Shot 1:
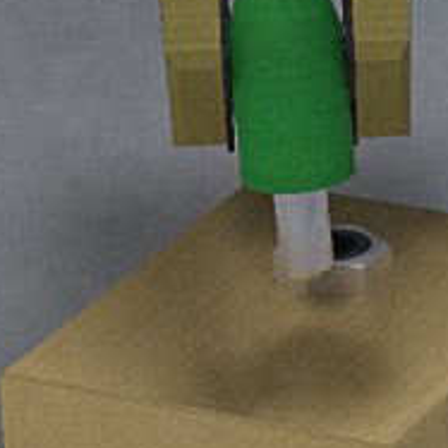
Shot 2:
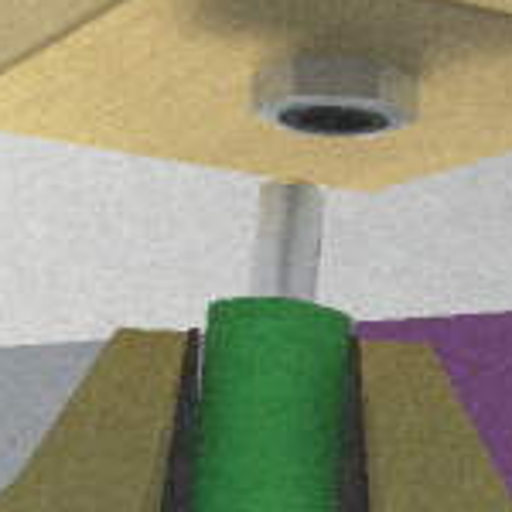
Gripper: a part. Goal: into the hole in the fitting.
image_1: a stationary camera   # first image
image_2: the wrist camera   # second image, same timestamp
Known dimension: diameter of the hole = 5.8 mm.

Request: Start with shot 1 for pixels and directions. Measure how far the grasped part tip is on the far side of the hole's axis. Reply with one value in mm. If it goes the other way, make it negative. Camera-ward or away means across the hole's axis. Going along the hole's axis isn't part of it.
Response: -12
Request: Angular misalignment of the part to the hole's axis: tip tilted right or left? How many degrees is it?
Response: right, 3°
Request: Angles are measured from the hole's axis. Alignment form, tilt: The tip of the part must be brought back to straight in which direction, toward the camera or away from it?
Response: The tip must be brought back 4° away from the camera.
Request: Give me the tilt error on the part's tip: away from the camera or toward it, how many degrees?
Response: Toward the camera, 4°
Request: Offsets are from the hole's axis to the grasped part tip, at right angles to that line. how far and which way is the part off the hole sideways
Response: 3 mm left
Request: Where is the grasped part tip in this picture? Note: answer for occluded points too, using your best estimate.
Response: (308, 273)
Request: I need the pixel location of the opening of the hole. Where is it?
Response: (332, 245)
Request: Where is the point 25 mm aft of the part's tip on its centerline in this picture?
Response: (285, 46)
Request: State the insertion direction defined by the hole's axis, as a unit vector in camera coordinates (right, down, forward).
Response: [0.04, 0.92, 0.38]
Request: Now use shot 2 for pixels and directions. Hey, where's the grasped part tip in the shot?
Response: (293, 183)
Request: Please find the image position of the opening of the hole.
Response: (333, 120)
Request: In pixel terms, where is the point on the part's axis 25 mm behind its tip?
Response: (264, 483)
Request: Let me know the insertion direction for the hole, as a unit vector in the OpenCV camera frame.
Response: [0.05, -1.00, 0.01]
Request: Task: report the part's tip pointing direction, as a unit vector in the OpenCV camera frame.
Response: [0.09, -0.99, 0.08]
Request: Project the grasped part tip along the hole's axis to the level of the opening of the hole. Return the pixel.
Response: (294, 154)
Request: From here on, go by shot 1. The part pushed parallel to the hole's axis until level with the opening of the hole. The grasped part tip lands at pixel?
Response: (309, 293)
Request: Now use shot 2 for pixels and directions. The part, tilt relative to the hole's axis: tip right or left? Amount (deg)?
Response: right, 3°
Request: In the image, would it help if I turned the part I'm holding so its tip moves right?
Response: No
